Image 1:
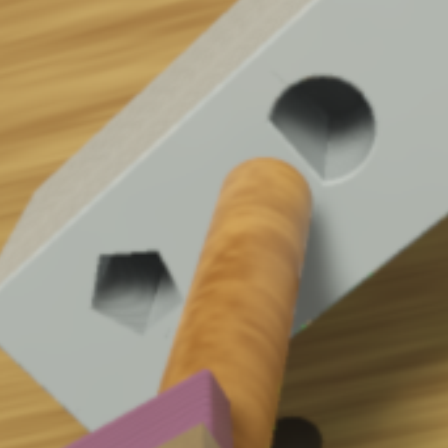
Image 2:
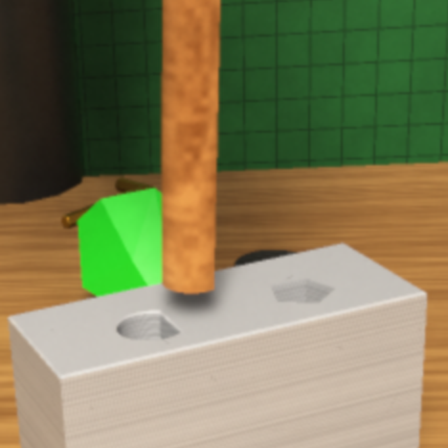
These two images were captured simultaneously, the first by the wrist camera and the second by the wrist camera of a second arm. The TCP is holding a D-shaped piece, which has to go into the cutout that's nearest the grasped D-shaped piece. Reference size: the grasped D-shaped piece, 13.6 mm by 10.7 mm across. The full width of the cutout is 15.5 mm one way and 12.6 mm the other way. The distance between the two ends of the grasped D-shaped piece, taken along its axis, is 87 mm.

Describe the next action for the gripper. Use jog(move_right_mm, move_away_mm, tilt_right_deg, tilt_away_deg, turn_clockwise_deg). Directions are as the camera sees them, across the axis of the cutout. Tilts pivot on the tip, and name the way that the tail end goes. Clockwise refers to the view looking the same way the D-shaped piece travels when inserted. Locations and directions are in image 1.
jog(6.4, -8.7, 1, -3, -12)
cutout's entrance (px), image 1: [321, 131]
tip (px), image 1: [265, 202]
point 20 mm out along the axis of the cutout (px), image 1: [316, 180]
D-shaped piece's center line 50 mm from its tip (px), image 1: [222, 378]
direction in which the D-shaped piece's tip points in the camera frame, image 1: [0.13, -0.58, 0.80]
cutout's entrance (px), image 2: [150, 325]
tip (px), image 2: [191, 282]
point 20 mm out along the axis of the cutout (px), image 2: [146, 243]
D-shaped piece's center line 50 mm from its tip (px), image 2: [194, 59]
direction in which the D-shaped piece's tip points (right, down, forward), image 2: [0.05, 0.90, 0.44]
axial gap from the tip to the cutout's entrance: 8.0 mm
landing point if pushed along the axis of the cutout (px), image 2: [192, 314]
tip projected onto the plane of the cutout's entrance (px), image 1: [269, 182]
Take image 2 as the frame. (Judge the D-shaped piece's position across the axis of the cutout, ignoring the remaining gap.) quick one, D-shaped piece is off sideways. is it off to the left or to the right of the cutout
to the right
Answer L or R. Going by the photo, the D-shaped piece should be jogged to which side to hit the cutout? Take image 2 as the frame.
L
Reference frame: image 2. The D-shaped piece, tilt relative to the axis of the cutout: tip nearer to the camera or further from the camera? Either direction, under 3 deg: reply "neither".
neither
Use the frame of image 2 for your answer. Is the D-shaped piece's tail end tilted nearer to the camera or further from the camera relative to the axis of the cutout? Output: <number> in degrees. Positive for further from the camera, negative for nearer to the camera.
2
